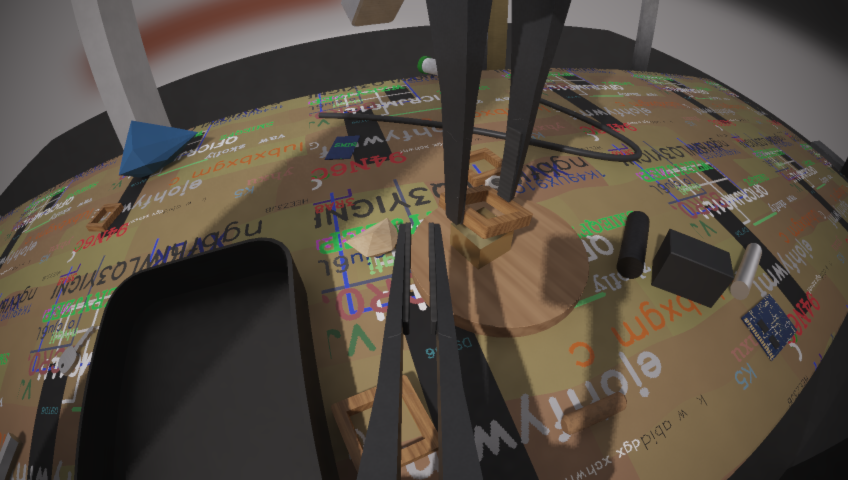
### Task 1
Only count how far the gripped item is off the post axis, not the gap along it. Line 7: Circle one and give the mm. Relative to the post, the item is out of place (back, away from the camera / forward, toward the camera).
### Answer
Back, away from the camera, 2 mm
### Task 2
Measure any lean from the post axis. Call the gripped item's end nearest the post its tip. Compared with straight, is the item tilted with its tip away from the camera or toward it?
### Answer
It's tilted with its tip toward the camera.
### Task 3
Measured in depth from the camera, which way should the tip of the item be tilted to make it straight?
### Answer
Away from the camera
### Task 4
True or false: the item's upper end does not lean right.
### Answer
false
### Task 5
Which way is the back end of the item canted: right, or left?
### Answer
It's canted right.
